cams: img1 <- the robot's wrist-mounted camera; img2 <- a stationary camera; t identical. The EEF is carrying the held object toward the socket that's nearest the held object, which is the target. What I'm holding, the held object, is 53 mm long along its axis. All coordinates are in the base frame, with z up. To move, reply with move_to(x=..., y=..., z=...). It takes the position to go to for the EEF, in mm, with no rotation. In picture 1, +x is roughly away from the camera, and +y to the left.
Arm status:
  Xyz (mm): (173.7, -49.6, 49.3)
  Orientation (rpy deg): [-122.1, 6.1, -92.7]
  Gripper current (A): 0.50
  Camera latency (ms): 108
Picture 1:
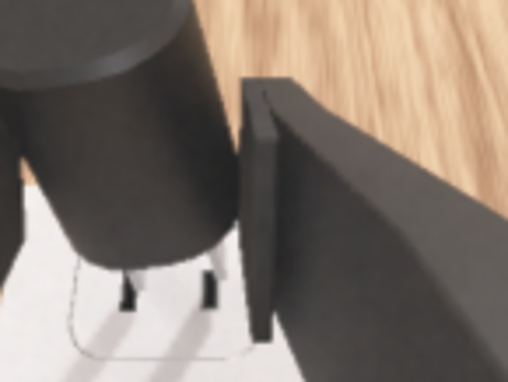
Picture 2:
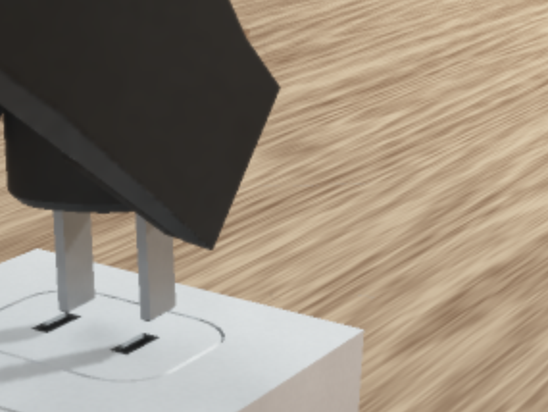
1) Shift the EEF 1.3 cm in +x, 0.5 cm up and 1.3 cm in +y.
move_to(x=186.7, y=-36.6, z=54.3)
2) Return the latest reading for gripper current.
0.50 A
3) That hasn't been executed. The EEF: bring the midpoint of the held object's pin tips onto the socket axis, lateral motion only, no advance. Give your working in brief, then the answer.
Now at (173.7, -49.6, 49.3)
Move by (-1.5, 2.4, 0.0)
x: 173.7 - 1.5 = 172.2
y: -49.6 + 2.4 = -47.2
z: 49.3 + 0.0 = 49.3
Answer: move_to(x=172.2, y=-47.2, z=49.3)
